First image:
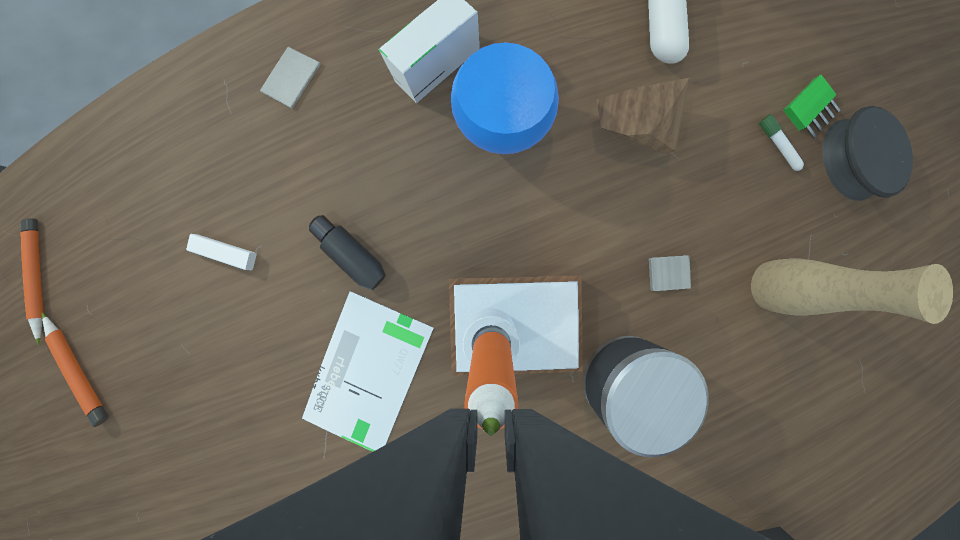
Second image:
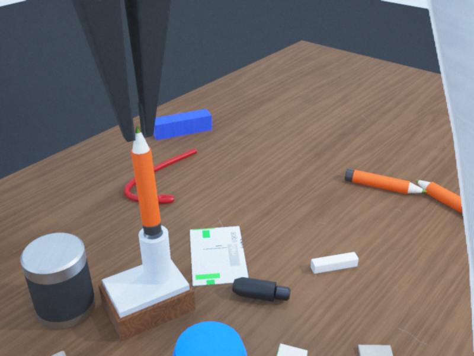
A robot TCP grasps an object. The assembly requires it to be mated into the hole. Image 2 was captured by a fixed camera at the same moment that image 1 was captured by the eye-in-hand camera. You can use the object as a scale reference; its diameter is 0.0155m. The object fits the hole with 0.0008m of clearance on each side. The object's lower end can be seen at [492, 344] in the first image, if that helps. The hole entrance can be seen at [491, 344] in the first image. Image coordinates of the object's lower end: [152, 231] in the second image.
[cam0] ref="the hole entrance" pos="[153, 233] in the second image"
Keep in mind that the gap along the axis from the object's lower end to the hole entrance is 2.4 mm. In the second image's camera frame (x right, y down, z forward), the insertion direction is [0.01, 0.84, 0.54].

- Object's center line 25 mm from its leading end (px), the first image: [491, 359]
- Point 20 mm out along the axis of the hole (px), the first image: [491, 351]
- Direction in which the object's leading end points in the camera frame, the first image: [0.02, -0.09, 1.00]
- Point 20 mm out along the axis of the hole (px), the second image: [151, 214]
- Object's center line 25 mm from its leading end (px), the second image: [149, 206]
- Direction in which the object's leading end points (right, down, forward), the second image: [0.05, 0.88, 0.47]
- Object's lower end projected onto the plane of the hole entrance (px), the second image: [153, 233]
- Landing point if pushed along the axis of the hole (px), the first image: [492, 344]

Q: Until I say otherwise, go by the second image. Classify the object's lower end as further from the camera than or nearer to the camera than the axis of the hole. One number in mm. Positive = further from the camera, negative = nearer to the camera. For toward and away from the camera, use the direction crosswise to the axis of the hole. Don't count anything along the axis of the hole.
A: -0.4

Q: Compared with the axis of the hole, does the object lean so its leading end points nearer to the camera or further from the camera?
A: Nearer

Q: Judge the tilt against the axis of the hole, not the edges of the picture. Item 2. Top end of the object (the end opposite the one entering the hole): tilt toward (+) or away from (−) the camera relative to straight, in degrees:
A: -5°
